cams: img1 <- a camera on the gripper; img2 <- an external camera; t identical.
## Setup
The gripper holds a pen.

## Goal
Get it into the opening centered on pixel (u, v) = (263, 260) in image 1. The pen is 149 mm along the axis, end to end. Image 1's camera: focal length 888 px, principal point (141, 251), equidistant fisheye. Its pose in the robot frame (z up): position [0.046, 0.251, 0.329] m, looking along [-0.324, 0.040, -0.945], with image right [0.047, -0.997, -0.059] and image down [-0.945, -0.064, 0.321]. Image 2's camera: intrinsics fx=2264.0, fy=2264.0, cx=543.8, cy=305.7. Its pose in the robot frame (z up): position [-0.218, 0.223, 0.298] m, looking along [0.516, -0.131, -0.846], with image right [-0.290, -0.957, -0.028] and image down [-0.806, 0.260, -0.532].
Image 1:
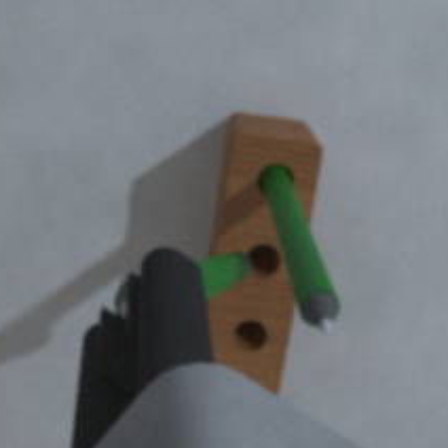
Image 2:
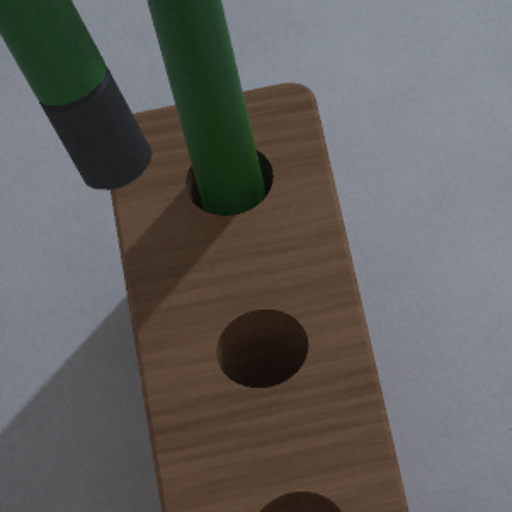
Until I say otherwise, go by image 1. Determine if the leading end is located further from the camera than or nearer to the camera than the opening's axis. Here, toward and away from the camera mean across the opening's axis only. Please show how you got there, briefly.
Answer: Image 1: leading end at (237, 265), opening at (263, 260)
Image 2: leading end at (120, 169), opening at (262, 348)
Let g be the gap along the axis, d the offset away from image 1's camera, and s the offset to the right in image 1
s ≈ -8.6 mm
In image 1 it looks -0.2 mm out along the axis: 0.34 g + 0.94 d + 0.04 s = -0.2
In image 2 it looks 25.7 mm out along the axis: 0.53 g - 0.82 d + 0.22 s = 25.7
Solving: g = 33.5 mm, d = -12.0 mm
Final answer: nearer
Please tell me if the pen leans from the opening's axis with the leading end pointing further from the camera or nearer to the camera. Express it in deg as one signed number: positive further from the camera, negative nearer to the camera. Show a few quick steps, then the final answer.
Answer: Leading end at (237, 265)
50 mm back along its center line: (215, 274)
If it were straight, that would be at (245, 331)
The difference has a component of 57.2 px nearer to the camera
At about 3.65 px/mm, that's 57.2 / 3.65 = 15.7 mm
Its back end leans asin(15.7 / 50) = 18° that way, so its leading end points further from the camera
Final answer: +18
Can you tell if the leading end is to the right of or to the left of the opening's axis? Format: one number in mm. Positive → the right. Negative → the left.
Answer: -8.6
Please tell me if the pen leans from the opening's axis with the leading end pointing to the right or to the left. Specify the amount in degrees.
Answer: 6° right
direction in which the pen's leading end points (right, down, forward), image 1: [0.21, -0.03, 0.98]
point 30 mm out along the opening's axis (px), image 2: (230, 222)
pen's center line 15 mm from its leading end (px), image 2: (70, 79)
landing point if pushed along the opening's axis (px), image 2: (166, 313)
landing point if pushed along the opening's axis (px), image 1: (233, 232)
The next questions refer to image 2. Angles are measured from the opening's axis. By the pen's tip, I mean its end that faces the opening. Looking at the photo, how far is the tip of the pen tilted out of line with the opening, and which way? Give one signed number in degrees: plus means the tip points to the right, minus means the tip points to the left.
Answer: 10°
